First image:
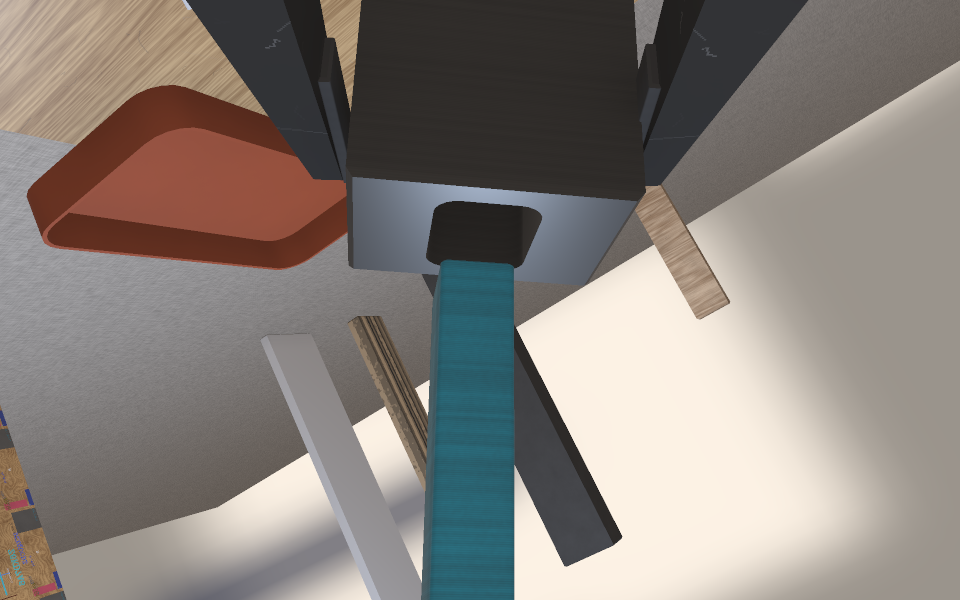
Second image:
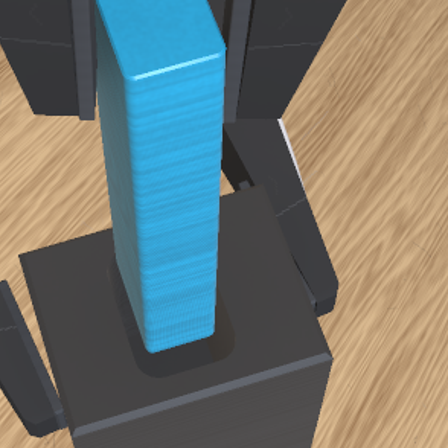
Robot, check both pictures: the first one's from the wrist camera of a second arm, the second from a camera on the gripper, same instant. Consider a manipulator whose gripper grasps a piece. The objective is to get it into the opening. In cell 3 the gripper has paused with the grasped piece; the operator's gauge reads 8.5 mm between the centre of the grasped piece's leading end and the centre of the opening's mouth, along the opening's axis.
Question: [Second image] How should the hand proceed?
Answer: It's lined up and straight, so slide it straight in.
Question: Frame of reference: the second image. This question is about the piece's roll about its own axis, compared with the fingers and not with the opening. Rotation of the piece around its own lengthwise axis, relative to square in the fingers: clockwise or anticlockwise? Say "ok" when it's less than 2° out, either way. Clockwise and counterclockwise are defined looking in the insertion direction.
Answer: Anticlockwise
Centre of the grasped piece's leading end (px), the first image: (471, 284)
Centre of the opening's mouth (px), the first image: (481, 238)
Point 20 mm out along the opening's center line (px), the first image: (478, 342)
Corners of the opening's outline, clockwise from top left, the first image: (435, 198), (547, 208), (519, 272), (424, 264)
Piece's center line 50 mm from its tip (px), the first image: (465, 576)
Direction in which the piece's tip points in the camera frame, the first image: [0.01, -0.93, 0.38]
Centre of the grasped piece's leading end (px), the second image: (164, 294)
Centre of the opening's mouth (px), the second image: (170, 304)
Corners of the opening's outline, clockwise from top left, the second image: (101, 257), (196, 229), (242, 353), (142, 383)
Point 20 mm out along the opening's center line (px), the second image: (167, 256)
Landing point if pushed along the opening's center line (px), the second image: (165, 313)
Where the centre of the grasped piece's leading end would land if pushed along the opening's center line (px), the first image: (472, 241)
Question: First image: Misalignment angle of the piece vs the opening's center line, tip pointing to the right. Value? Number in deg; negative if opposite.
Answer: 0
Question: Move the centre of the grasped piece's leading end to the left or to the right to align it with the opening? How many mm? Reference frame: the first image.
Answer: Right, 2 mm
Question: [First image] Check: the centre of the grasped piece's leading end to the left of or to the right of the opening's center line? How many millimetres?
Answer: Left, 2 mm
